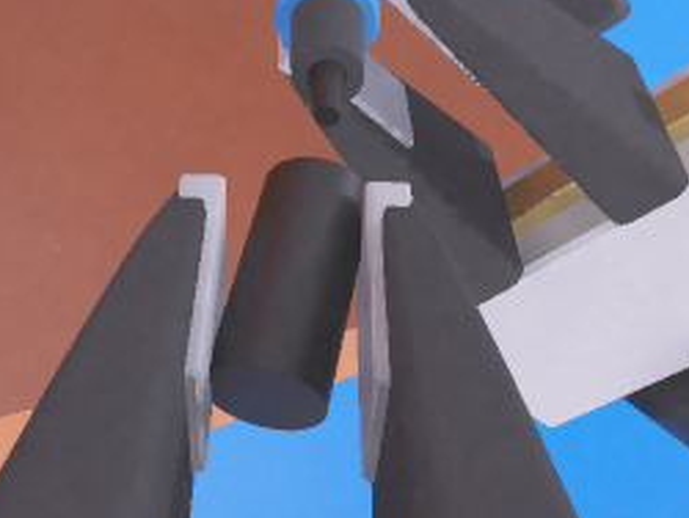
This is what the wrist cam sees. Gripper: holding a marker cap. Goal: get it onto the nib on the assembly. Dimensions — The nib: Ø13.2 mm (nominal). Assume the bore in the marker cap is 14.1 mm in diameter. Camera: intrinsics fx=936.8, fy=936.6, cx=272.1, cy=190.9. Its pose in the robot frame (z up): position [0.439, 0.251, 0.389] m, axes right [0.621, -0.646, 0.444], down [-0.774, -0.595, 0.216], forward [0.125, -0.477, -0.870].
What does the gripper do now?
Tilt the marker cap's rear end 11° to the right and 9° toward the viewer, pivoting on its leading end. Shift the marker cap 1.2 mm to the right and 4.7 mm toward the viewer. Then push it straight on.
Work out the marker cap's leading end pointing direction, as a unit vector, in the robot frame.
[0.80, 0.01, -0.60]
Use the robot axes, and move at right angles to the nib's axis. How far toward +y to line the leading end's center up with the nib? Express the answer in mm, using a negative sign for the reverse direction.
3.0
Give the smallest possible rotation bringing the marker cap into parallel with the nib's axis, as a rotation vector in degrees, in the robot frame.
[0, 14, 0]
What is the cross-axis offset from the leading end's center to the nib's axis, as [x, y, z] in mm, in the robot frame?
[3.0, 3.0, 2.4]
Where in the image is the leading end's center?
(318, 192)
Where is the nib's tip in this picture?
(327, 117)
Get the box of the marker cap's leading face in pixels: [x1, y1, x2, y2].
[265, 155, 372, 227]
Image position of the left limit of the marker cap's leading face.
(265, 184)
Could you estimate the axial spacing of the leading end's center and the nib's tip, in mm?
12.0 mm
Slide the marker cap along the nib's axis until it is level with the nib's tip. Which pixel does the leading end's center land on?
(319, 141)
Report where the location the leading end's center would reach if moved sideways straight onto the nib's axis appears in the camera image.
(327, 167)
